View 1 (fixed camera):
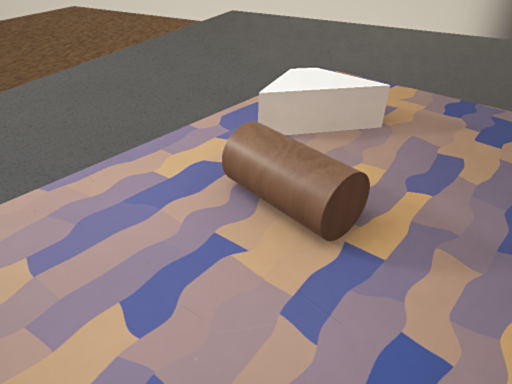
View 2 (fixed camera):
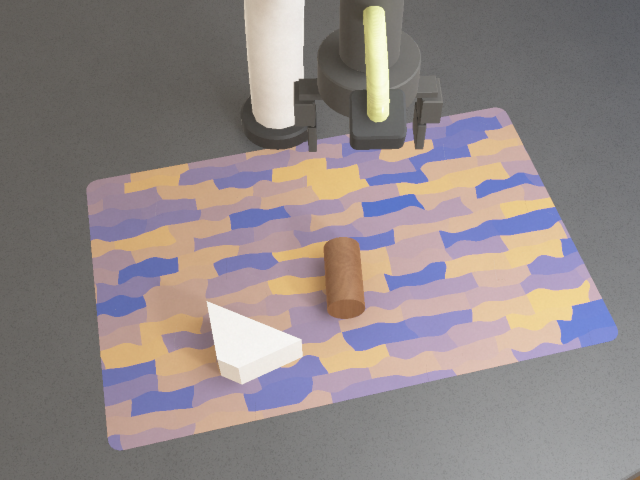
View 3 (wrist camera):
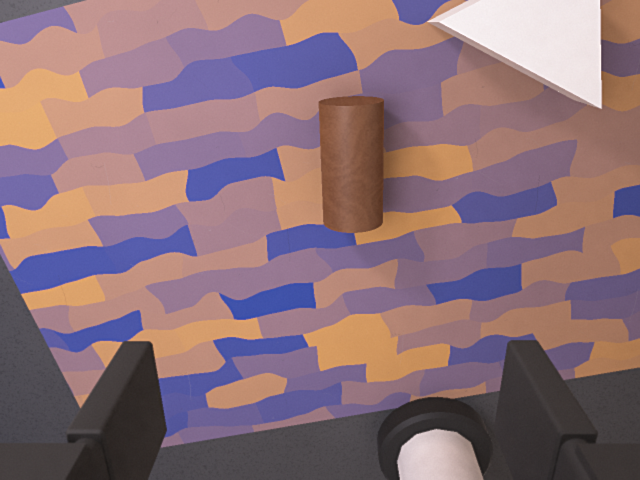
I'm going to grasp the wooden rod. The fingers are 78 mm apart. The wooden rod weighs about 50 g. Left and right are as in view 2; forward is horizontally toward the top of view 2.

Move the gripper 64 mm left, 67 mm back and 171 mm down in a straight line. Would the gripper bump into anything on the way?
No
